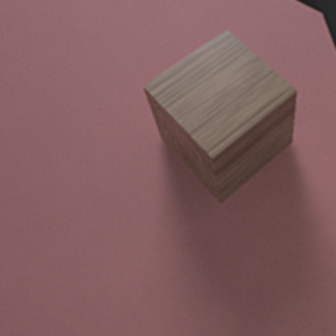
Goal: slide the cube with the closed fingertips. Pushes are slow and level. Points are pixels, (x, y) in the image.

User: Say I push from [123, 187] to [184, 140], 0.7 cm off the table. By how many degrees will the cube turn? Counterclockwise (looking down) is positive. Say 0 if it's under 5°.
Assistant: -14
